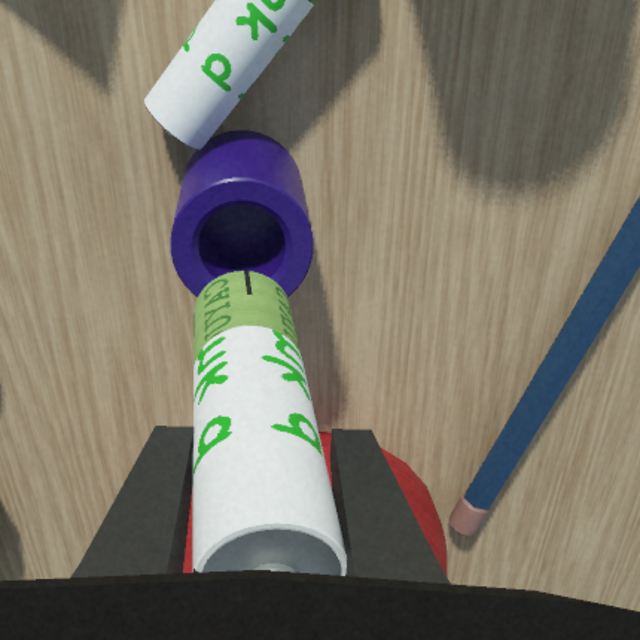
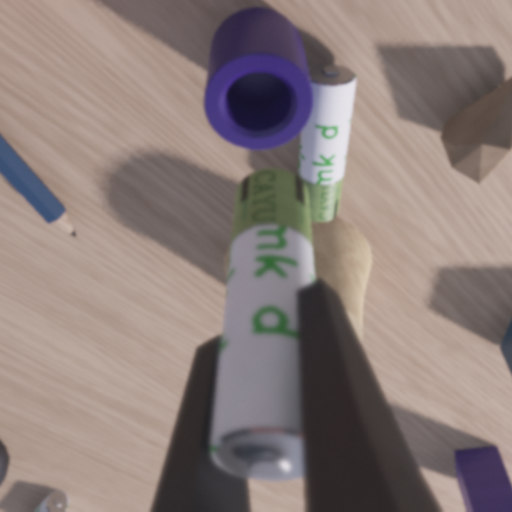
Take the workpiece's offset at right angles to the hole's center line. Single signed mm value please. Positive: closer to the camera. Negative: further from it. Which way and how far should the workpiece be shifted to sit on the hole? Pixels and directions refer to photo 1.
-3.6
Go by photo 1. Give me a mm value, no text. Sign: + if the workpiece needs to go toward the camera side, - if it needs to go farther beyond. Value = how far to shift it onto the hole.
-3.6
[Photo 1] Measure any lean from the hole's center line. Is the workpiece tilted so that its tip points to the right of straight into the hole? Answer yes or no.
no
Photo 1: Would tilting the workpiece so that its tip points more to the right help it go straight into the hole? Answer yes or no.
yes
